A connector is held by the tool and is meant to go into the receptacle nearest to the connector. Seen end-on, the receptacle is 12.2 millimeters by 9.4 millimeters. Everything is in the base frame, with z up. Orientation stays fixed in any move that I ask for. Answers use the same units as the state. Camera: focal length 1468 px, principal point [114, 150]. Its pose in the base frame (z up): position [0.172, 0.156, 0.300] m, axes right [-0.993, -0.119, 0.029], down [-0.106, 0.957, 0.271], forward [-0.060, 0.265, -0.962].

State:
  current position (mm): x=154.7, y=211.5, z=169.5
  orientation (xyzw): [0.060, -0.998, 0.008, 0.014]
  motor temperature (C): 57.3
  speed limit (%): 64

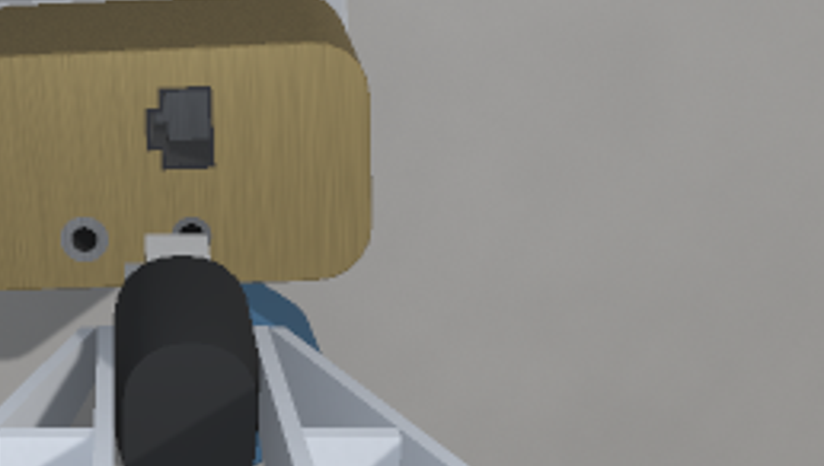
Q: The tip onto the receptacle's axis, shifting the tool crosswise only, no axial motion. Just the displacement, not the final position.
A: x=-0.3, y=3.3, z=0.0
